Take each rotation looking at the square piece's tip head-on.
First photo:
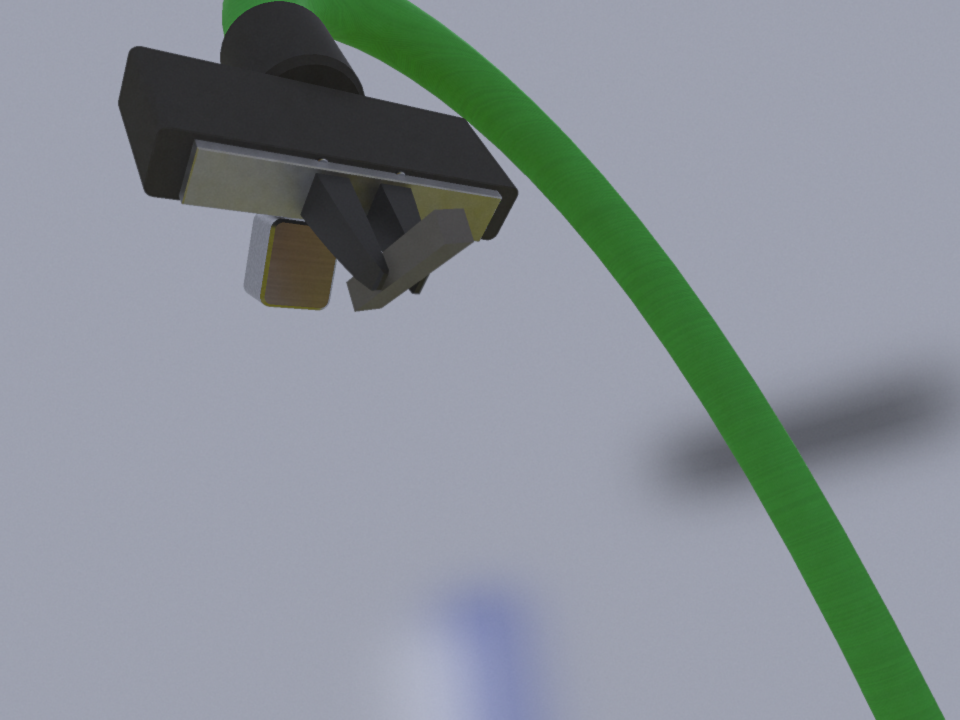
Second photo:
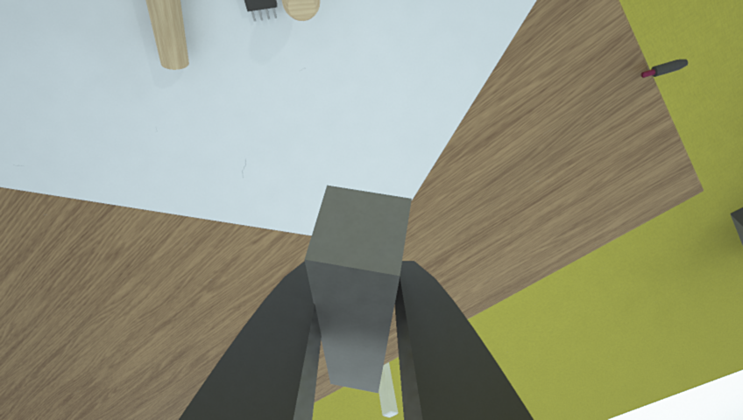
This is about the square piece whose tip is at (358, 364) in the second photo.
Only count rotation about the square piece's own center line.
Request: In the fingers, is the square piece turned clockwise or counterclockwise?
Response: Counterclockwise

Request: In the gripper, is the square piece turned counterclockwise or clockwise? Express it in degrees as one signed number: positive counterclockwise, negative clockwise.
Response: 10

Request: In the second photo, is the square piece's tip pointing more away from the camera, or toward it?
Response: Away
